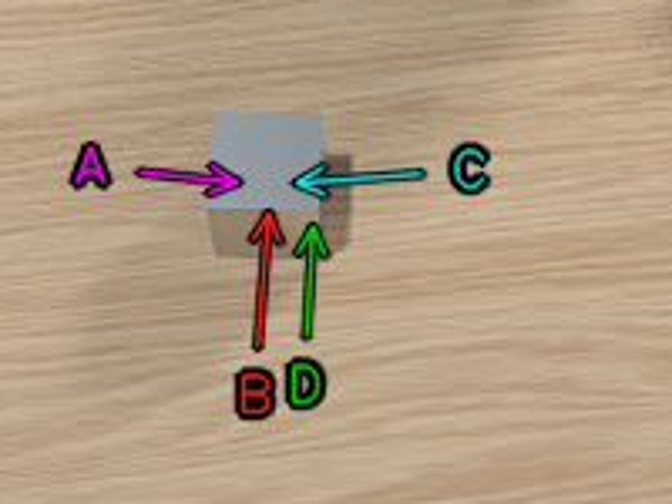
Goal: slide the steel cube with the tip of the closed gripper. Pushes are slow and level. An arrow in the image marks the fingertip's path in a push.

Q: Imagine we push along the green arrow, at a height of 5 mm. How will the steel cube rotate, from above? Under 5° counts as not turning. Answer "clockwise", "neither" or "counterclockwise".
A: counterclockwise
